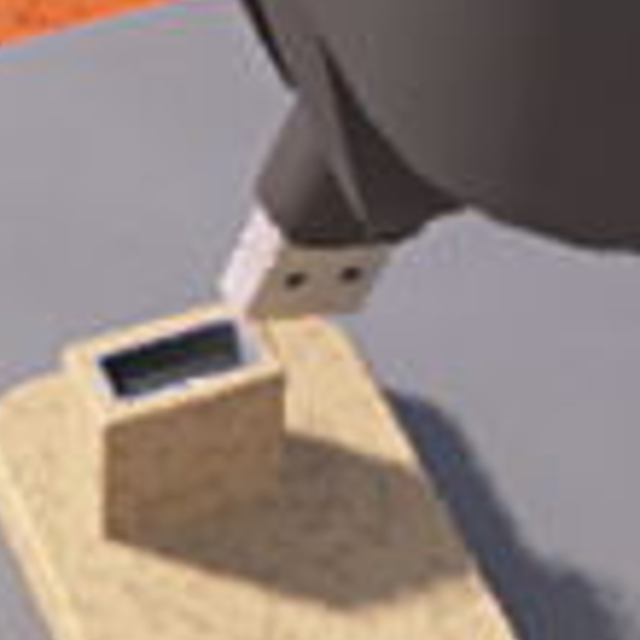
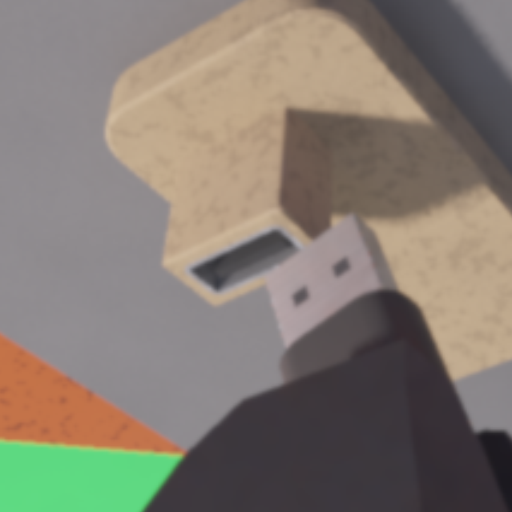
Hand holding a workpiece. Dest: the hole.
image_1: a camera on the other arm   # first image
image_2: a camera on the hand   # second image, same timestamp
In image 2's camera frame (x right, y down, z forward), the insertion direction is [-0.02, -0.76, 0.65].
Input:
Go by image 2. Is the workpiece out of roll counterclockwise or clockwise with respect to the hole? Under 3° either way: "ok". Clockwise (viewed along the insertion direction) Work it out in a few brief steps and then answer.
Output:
Across its tip, its midline runs from [275, 284] to [364, 221]
Matched to the hole, that would run from [275, 284] to [364, 221]
So it's rolled about 0°
Answer: ok

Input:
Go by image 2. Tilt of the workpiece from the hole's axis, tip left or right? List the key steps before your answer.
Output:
Tip at [319, 253]
10 mm back along its center line: [344, 322]
If it were straight, that would be at [316, 329]
The difference has a component of 26.9 px right
At about 10.01 px/mm, that's 26.9 / 10.01 = 2.7 mm
Its back end leans asin(2.7 / 10) = 16° that way, so its tip points left
Answer: left

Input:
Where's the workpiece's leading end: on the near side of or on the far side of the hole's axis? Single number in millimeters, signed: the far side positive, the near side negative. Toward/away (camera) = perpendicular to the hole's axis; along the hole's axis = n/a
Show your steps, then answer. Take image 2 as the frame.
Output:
Image 2: tip at [319, 253], hole at [246, 261]
Image 1: tip at [290, 299], hole at [176, 359]
Let g be the gap along the axis, d the offset away from image 2's camera, and s the offset to the right in image 2
s ≈ 7.9 mm
In image 2 it looks -1.5 mm out along the axis: 0.77 g + 0.64 d - 0.03 s = -1.5
In image 1 it looks 5.4 mm out along the axis: 0.64 g - 0.73 d - 0.22 s = 5.4
Solving: g = 3.8 mm, d = -6.5 mm
Answer: -6.5

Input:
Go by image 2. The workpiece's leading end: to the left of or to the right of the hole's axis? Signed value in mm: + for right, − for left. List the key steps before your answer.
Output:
Tip at [319, 253], hole at [246, 261]
Gap along the axis ≈ 3.7 mm
Pushed straight in, it lands at [320, 227]
Its miss has a component of 72.2 px right
Scale that way ≈ 9.15 px/mm
Offset = 72.2 / 9.15 = 7.9 mm
Answer: 7.9

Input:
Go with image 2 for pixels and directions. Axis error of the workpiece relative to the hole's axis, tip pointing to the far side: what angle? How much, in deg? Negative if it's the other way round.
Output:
6

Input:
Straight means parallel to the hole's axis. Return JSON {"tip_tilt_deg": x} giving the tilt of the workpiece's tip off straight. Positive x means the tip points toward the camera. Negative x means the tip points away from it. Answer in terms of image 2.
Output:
{"tip_tilt_deg": -6}

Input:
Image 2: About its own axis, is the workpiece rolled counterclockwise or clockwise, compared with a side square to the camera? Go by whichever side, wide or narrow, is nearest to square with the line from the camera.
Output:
counterclockwise
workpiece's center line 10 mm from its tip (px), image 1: [330, 223]
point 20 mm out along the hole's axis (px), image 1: [182, 198]
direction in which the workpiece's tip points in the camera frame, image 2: [-0.30, -0.68, 0.67]
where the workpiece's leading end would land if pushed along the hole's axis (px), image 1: [287, 328]

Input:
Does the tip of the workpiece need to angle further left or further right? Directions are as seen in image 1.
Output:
Further right

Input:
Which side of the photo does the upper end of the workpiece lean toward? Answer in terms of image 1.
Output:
The right.

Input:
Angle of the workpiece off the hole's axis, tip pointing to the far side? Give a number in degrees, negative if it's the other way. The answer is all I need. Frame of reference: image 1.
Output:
-1
